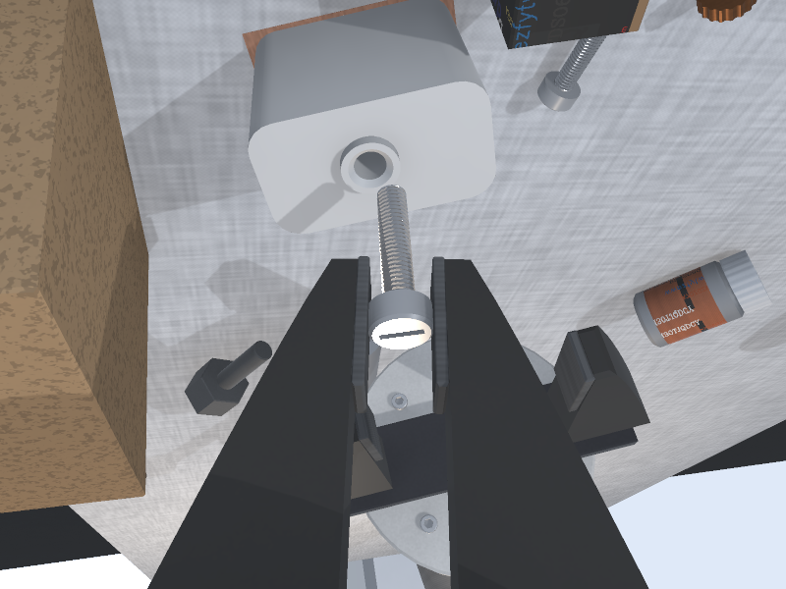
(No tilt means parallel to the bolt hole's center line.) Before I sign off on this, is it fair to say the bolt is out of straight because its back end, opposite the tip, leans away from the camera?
Yes

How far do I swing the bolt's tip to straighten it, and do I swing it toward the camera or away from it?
11°, away from the camera

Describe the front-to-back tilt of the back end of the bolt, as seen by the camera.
Leaning away from the camera

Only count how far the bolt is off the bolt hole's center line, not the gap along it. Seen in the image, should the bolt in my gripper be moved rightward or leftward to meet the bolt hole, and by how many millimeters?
Leftward, 3.3 mm

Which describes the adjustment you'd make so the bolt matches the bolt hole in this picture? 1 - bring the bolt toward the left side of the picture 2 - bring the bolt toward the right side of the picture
1

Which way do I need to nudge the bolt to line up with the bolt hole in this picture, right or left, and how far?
Left, 3.3 mm

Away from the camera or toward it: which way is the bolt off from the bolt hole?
toward

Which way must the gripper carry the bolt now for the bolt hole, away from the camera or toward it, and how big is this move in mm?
Away from the camera, 1.0 mm.

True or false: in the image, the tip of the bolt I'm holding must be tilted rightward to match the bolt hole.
False

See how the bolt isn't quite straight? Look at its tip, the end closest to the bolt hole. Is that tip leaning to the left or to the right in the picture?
Right

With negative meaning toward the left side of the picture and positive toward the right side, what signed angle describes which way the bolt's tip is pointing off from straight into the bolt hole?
+5°
